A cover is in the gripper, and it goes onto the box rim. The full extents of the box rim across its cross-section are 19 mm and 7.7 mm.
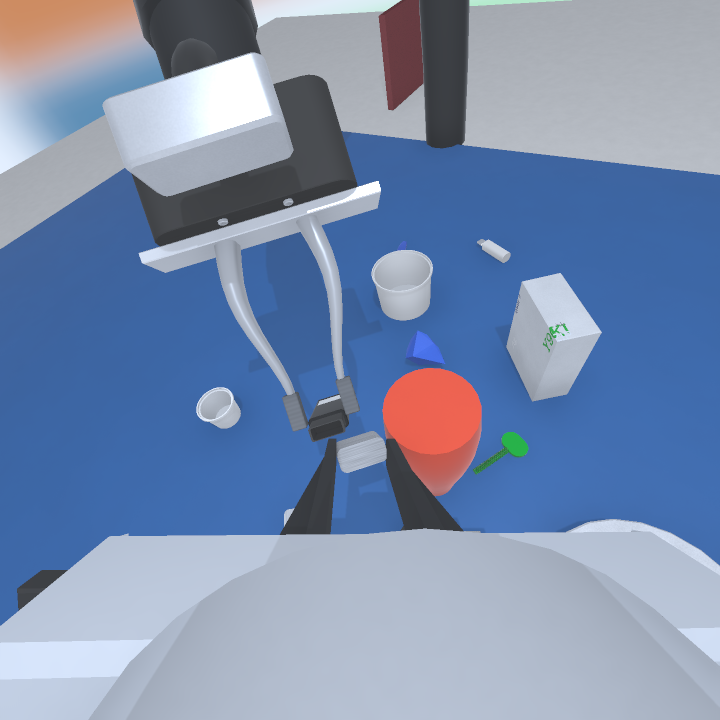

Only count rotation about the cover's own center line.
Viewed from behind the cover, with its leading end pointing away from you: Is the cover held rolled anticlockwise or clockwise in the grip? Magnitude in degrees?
Anticlockwise, 16 degrees

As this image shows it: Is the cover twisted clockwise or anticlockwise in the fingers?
Anticlockwise
